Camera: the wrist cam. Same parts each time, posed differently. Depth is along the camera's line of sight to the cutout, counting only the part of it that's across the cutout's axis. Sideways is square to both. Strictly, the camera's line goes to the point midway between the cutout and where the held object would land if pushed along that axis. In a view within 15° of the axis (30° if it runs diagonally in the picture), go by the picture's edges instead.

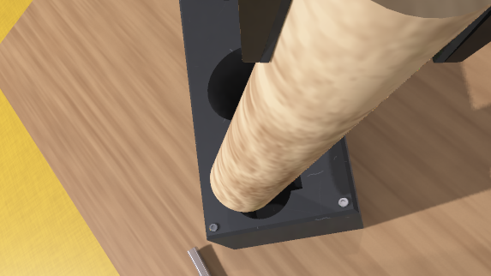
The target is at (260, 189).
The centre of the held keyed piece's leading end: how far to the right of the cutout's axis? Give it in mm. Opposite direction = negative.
0.4
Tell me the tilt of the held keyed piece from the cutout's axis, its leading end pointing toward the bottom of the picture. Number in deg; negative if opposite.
0
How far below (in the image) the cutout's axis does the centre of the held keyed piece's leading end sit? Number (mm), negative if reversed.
2.3

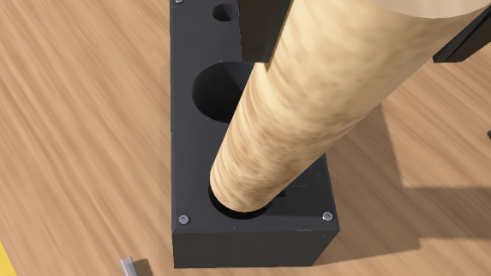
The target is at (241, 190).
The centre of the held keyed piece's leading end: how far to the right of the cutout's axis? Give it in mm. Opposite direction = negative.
0.0
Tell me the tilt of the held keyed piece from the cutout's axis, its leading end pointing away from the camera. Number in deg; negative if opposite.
13
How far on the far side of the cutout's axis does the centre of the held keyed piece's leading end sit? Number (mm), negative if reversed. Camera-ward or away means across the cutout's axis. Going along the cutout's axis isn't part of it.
0.1

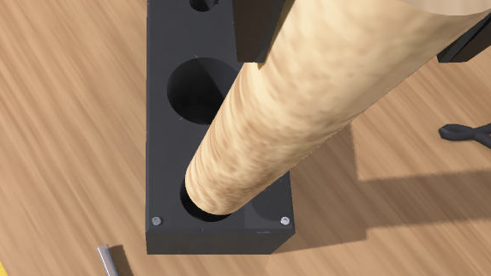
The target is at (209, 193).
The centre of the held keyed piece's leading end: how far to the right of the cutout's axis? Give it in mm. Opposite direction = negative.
2.1
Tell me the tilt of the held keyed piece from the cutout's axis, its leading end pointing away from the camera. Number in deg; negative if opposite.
3
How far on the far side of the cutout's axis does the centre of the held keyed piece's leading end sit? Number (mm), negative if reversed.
-4.3

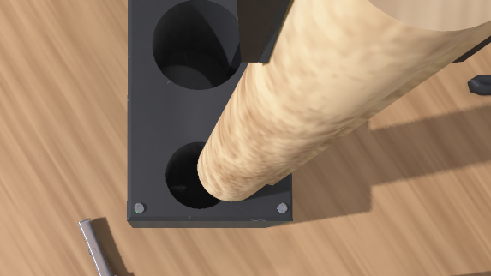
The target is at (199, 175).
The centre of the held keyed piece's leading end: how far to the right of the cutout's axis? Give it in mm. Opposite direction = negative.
13.7
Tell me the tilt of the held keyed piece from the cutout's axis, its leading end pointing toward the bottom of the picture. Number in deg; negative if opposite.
4
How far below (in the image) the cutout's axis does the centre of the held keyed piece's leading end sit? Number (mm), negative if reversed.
-2.7

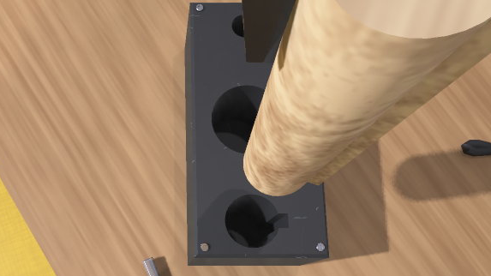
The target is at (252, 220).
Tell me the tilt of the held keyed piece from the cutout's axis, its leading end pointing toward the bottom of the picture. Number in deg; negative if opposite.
-4
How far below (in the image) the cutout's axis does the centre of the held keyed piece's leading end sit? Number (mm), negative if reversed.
-16.0

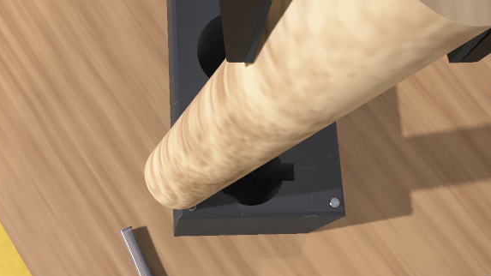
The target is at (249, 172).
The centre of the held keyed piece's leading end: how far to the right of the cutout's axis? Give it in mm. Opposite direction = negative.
-27.9
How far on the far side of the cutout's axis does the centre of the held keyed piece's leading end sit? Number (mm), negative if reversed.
-16.4

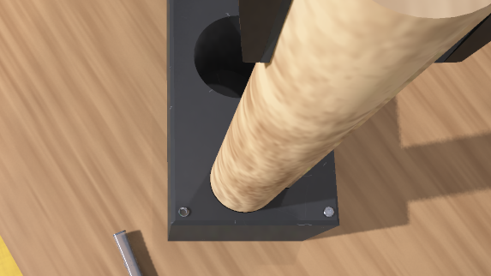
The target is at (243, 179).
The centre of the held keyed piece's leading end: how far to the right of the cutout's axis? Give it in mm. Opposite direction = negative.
0.0
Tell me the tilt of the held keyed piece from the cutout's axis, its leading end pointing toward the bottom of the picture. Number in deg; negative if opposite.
0
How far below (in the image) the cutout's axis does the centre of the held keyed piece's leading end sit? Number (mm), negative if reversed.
0.0

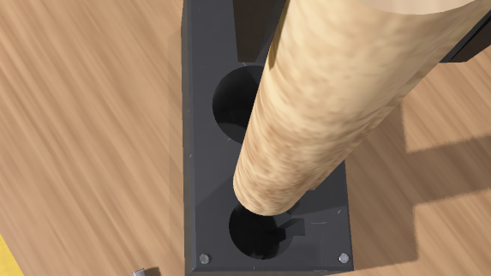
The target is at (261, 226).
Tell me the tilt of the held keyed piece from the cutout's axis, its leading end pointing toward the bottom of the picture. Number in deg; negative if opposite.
1
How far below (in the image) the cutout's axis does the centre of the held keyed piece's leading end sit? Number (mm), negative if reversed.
-17.5
